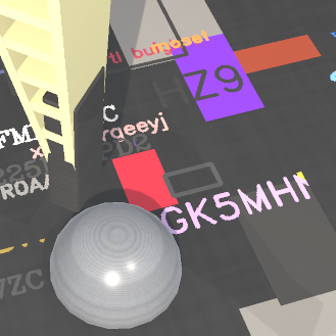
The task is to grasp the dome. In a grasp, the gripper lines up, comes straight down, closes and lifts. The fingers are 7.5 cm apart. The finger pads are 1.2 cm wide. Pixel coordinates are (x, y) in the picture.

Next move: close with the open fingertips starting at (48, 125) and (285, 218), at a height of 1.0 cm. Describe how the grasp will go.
The fingers miss it, and close on air.
